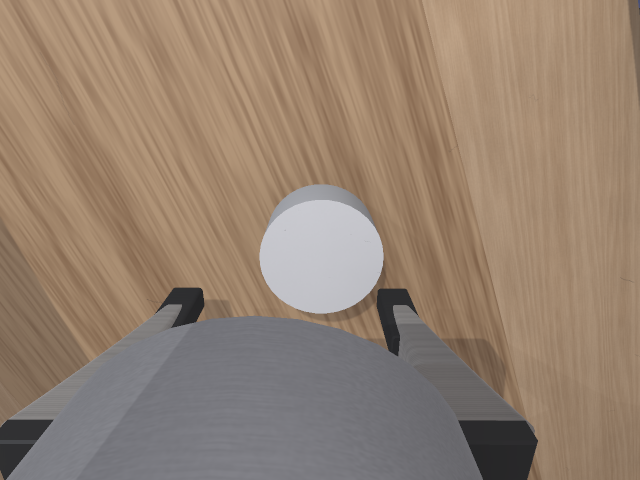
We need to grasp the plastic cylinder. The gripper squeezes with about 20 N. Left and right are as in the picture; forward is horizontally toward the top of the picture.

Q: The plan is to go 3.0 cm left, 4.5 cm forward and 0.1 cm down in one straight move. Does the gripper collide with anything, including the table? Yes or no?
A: Yes
